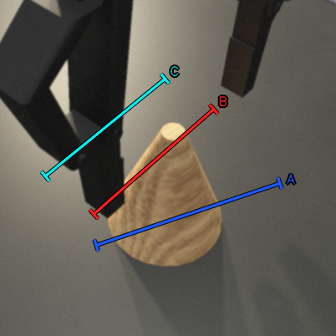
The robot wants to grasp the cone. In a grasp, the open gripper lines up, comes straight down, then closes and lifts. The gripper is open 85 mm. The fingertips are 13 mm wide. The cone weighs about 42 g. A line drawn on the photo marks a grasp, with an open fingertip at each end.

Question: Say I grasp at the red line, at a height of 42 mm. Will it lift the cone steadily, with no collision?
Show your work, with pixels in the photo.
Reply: Open fingertips: (93, 214) and (213, 109)
Way in: clear.
The fingers overlap it by 21 mm from their tips.
Width at the pads: 25 mm
Once gripped, the pads press on it about 20° from head-on.
Weight: about 42 g
Center of mass: (167, 194), 6 mm horizontally from the middle of where it's gripped
The pads can hold that.
Answer: Yes
